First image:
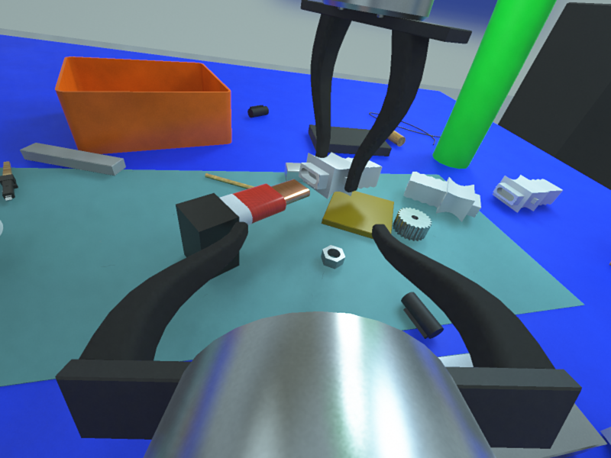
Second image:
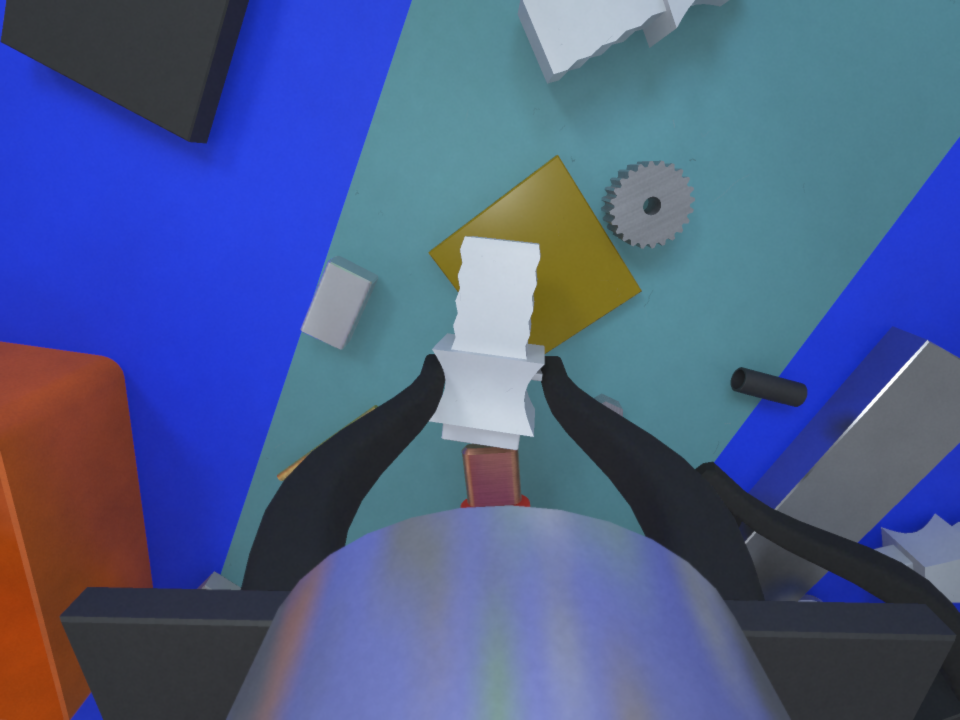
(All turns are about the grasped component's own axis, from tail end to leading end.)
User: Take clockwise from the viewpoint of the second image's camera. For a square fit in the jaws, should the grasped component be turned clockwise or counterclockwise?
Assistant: counterclockwise

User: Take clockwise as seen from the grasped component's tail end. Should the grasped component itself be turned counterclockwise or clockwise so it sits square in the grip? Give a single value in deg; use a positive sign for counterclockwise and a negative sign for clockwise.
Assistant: 6

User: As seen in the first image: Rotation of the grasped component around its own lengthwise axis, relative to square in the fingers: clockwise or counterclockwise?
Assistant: counterclockwise

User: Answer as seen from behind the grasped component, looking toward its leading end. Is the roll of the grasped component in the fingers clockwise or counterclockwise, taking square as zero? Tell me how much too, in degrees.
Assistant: 6° clockwise
